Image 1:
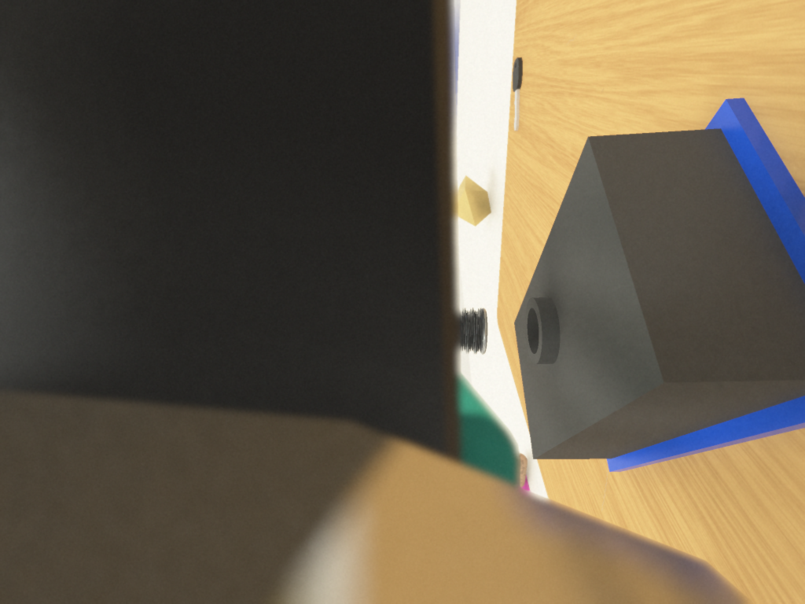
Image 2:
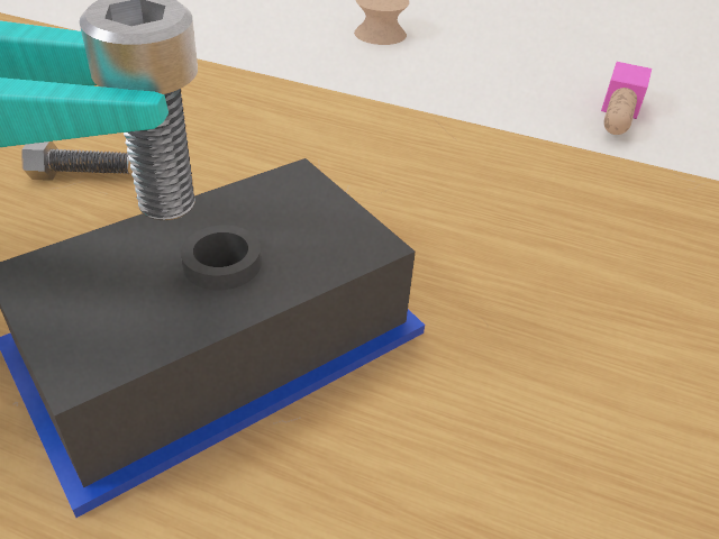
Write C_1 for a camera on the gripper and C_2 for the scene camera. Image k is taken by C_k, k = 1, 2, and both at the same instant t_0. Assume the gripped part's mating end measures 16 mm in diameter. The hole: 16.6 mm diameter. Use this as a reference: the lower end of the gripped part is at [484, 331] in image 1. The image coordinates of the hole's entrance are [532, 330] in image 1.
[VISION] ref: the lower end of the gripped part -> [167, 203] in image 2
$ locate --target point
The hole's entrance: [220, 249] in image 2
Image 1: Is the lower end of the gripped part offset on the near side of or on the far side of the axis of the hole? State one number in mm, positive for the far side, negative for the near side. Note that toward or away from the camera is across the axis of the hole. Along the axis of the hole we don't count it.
-13
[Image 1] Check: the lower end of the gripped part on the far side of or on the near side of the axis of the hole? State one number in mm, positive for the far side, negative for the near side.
-13
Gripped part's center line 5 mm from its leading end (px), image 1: [469, 330]
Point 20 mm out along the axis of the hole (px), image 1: [476, 332]
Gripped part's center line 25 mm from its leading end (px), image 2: [154, 128]
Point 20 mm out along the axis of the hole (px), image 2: [214, 195]
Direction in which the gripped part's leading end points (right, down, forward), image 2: [-0.07, 0.71, 0.70]
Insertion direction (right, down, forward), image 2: [-0.05, 0.75, 0.66]
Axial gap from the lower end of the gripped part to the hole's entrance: 19 mm
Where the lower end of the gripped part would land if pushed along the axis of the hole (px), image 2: [175, 254]
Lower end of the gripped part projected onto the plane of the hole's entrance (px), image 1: [542, 329]
